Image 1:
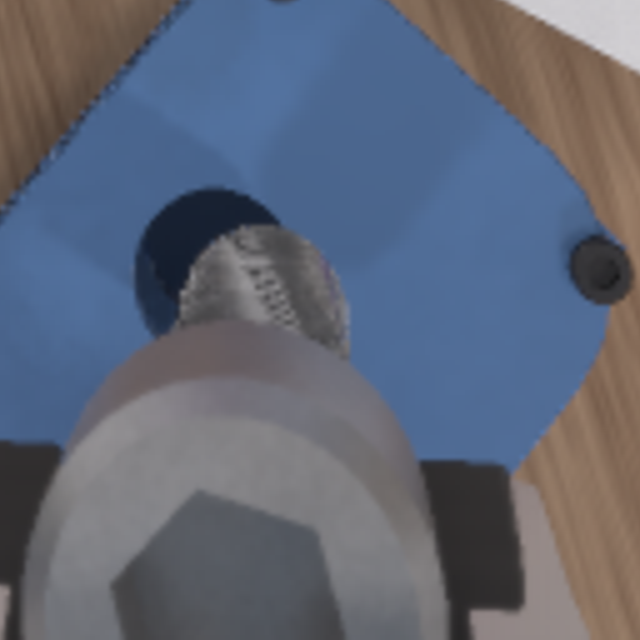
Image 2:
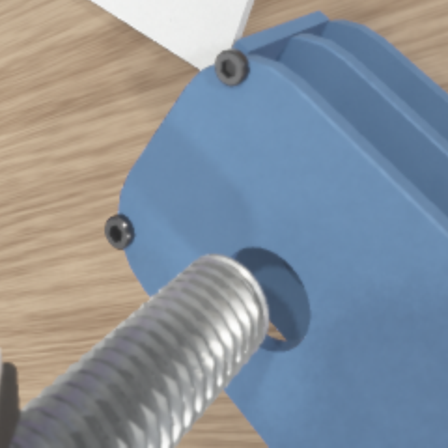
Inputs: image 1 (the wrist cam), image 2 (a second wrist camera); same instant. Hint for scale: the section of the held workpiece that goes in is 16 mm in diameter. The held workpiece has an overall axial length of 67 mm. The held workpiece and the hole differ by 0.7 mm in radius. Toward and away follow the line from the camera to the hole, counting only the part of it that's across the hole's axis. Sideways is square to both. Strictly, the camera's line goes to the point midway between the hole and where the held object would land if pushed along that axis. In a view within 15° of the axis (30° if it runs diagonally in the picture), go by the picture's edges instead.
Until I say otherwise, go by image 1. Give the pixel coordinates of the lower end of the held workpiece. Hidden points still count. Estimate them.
(264, 309)
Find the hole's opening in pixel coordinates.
(216, 278)
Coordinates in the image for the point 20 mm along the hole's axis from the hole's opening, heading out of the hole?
(213, 329)
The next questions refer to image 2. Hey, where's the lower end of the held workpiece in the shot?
(227, 301)
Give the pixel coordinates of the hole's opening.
(264, 299)
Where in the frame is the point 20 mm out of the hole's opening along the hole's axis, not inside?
(197, 362)
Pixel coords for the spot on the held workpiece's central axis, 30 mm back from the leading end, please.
(103, 426)
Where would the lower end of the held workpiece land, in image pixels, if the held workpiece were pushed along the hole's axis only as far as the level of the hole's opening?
(262, 270)
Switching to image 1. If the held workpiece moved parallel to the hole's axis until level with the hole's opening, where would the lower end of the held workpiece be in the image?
(263, 282)
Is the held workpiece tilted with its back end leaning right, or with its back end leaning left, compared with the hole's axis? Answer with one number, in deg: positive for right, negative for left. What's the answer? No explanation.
-3
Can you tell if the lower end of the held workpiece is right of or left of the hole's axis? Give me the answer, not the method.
right
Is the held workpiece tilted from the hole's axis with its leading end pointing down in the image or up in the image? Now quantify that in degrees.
up, 1°
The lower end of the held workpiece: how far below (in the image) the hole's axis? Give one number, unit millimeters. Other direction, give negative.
0.3
